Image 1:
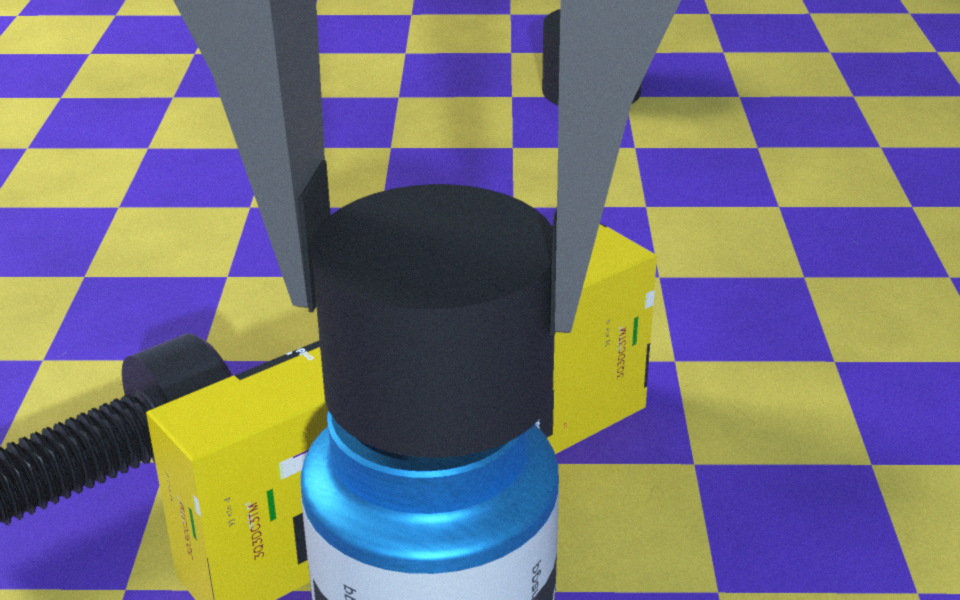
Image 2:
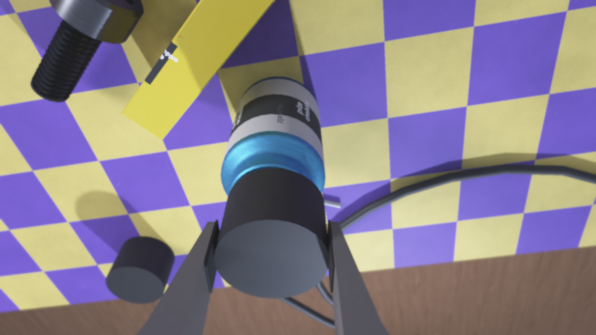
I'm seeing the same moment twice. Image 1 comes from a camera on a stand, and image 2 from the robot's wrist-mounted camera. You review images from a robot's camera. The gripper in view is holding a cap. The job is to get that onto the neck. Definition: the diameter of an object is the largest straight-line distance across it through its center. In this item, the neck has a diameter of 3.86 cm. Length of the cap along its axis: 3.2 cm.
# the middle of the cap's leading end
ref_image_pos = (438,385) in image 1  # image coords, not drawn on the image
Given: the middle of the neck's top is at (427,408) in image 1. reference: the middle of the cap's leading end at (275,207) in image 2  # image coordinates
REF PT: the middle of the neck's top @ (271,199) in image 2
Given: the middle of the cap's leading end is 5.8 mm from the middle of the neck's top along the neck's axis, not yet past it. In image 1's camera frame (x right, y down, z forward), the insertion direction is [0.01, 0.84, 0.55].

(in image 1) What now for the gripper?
Move the cap 2 mm left. Then push it straight on.
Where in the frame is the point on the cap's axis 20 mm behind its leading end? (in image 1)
(436,296)
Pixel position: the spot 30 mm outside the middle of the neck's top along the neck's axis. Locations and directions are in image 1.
(422,276)
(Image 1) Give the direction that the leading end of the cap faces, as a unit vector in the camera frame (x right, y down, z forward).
[0.01, 0.84, 0.55]
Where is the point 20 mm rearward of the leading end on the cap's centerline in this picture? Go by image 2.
(273,240)
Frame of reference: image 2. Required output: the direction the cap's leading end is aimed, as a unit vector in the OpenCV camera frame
[0.00, -0.57, 0.82]
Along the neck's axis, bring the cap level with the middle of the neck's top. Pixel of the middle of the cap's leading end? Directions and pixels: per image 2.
(276,199)
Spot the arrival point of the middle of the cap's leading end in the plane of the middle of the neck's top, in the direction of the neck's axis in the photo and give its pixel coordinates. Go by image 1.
(439,409)
